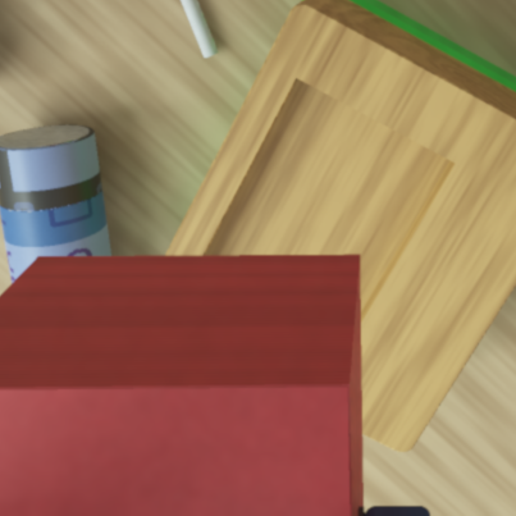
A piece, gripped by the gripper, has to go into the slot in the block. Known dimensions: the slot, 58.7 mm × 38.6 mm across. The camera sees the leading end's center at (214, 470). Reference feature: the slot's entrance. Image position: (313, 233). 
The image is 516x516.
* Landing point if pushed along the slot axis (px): (309, 216)
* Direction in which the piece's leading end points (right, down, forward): [-0.02, -0.26, 0.96]
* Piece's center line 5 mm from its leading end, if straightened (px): (203, 497)
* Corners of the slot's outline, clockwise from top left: (296, 77), (455, 163), (329, 376), (178, 300)

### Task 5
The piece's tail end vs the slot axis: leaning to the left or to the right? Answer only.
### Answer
Right

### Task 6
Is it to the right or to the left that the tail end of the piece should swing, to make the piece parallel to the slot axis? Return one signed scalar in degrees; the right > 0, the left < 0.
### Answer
-2

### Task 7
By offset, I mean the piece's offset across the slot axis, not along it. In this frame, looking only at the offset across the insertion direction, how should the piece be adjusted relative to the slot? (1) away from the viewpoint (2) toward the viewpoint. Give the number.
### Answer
1

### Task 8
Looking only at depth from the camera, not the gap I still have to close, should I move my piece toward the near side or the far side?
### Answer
Toward the far side.

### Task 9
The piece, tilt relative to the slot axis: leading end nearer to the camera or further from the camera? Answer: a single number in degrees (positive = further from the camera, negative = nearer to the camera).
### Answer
0

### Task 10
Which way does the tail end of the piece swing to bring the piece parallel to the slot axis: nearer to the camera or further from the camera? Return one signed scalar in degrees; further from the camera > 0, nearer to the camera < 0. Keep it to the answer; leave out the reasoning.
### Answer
0
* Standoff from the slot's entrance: 89.4 mm

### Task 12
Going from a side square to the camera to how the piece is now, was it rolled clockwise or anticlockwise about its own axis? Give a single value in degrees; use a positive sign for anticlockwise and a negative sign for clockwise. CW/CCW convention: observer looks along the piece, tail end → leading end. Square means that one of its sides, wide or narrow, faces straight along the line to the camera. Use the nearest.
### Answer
18

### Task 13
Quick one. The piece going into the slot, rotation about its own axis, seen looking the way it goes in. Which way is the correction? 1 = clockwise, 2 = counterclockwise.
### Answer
1

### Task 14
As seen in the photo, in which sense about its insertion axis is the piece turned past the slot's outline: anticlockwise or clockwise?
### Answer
anticlockwise
